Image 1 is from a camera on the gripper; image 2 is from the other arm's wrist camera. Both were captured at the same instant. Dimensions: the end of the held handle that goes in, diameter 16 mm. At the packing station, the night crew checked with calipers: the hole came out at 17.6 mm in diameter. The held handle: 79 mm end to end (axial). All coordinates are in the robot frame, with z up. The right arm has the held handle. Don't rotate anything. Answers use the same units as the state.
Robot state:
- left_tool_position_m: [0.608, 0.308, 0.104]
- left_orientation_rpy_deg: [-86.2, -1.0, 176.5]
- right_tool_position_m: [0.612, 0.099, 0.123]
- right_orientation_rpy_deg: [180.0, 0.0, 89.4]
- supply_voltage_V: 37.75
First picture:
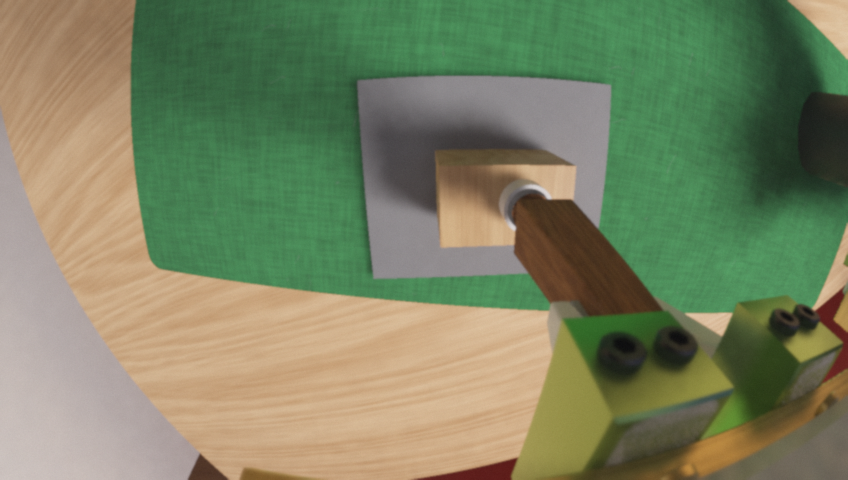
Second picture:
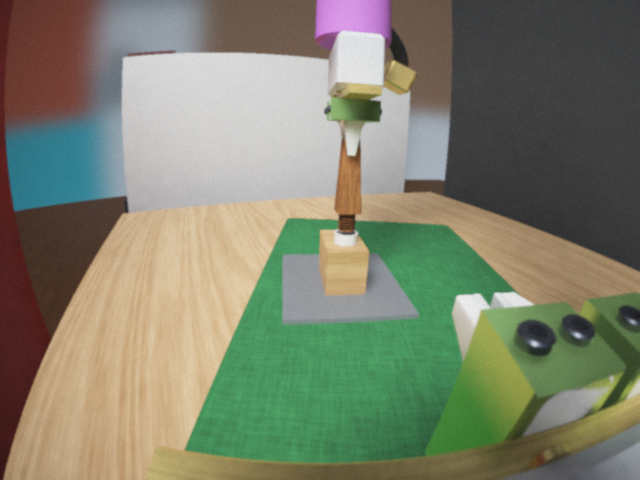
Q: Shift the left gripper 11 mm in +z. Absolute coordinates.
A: [0.608, 0.308, 0.115]
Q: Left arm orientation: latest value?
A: [-86.2, -1.0, 176.5]
